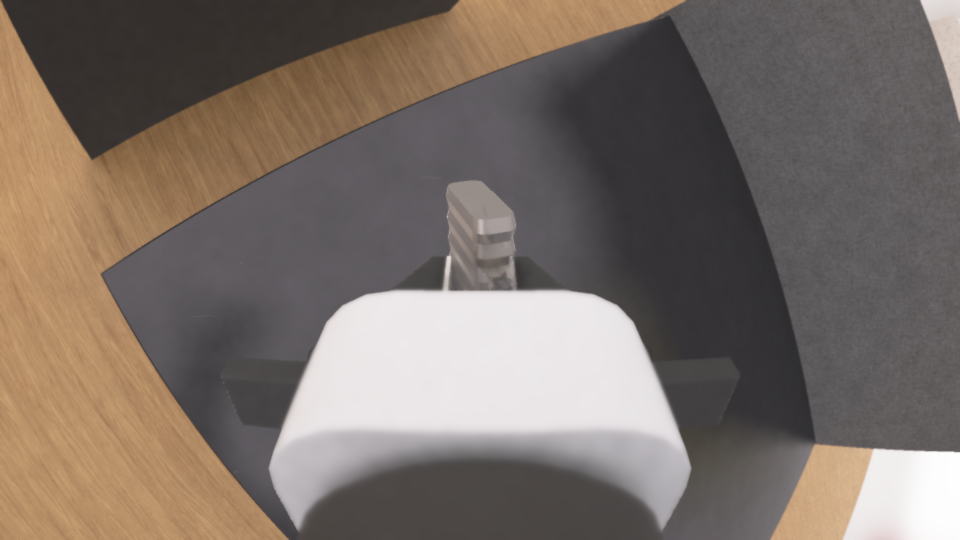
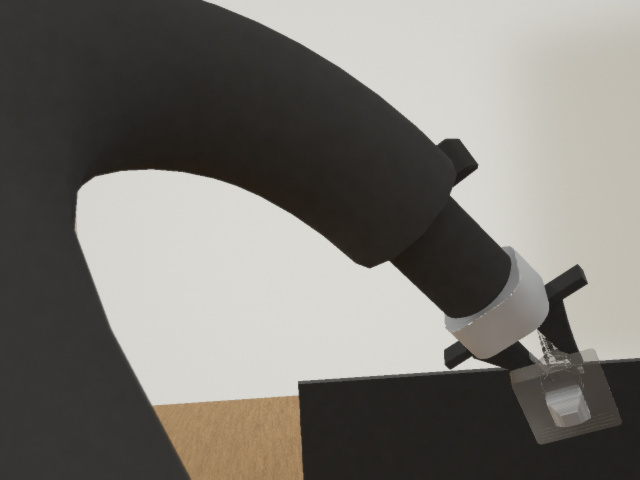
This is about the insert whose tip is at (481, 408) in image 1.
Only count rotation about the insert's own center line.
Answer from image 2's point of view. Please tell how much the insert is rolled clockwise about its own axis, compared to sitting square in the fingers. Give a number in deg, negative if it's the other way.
18.9
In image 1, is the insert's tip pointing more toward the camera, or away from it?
Away
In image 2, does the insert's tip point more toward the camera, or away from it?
Toward
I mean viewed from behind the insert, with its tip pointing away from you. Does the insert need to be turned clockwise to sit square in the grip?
Yes
